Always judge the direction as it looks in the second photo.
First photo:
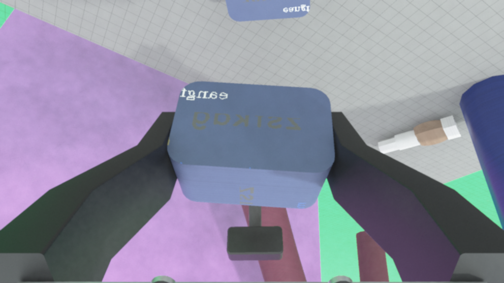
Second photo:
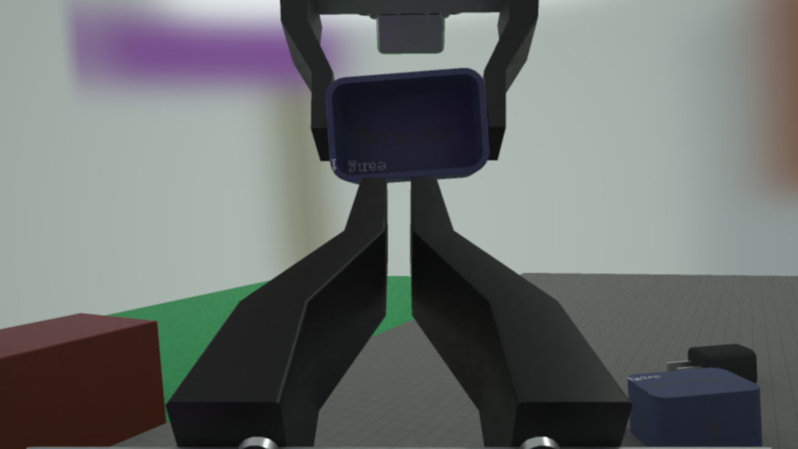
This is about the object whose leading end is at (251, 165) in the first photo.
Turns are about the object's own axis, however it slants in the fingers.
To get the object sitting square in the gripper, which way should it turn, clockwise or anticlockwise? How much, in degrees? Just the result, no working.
Clockwise, 4°
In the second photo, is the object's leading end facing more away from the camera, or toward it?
Toward
